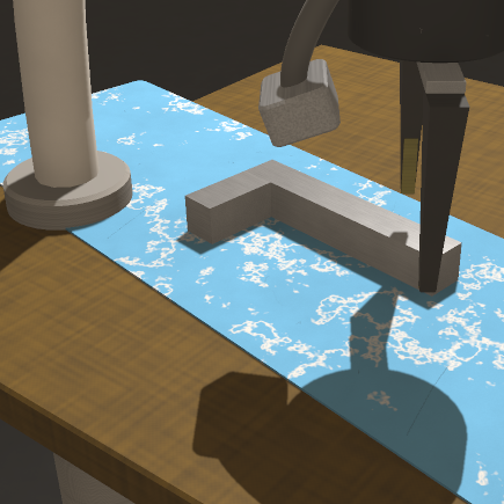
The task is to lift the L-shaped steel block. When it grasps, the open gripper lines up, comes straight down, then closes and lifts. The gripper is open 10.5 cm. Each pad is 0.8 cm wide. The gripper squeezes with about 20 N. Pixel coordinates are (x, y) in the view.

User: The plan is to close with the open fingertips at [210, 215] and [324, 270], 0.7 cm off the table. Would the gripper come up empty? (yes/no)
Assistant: yes
